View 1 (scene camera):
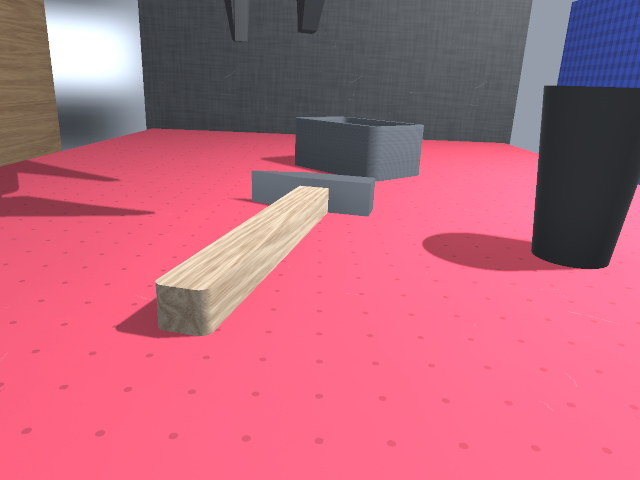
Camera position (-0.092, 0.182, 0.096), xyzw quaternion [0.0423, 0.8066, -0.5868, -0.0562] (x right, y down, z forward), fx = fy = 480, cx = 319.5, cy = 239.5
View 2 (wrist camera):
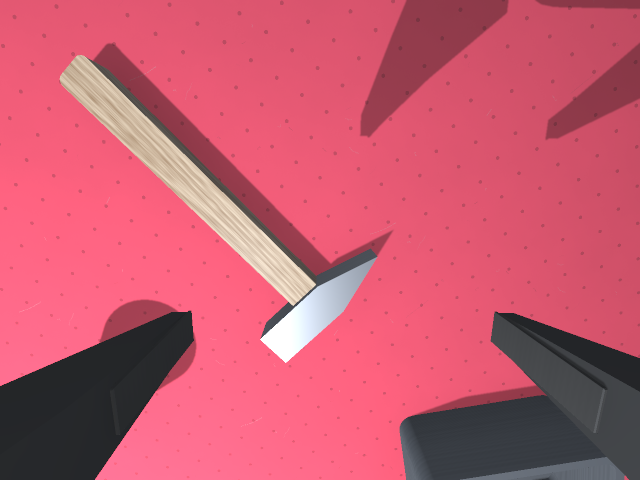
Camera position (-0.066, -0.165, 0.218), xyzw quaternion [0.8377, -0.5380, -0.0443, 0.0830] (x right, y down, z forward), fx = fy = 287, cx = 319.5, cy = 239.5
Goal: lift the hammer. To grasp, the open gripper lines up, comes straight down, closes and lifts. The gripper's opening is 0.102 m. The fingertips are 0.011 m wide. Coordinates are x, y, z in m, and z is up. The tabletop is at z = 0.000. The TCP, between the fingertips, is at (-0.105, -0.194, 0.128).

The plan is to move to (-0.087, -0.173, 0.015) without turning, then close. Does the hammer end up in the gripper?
No.

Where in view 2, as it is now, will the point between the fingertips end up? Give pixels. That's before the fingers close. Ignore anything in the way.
(312, 217)

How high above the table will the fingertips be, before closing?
0.015 m
